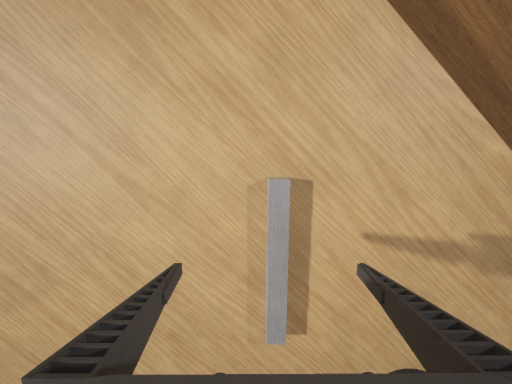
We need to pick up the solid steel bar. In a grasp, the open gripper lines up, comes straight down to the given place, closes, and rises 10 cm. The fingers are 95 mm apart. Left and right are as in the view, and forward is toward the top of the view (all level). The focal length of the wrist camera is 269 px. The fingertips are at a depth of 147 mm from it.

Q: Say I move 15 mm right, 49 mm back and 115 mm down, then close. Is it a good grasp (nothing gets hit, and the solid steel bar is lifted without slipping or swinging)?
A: Yes

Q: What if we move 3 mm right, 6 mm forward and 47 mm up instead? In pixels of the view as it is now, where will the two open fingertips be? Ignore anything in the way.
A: [155, 312] and [413, 312]

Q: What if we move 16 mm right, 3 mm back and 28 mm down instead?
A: [217, 251] and [363, 252]

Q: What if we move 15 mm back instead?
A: [183, 293] and [354, 292]
